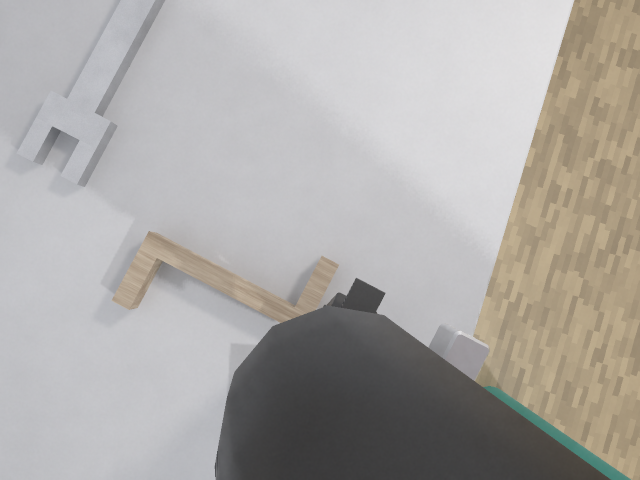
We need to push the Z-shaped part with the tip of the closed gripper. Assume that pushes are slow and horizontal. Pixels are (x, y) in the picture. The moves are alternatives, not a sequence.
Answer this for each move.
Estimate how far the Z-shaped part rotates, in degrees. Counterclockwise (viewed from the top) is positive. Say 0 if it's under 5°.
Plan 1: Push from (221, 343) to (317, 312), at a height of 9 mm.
14
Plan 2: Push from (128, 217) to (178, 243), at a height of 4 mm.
0
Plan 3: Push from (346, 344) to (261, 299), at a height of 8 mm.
0
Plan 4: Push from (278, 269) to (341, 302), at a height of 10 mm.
-6
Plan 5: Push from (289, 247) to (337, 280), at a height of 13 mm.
-9
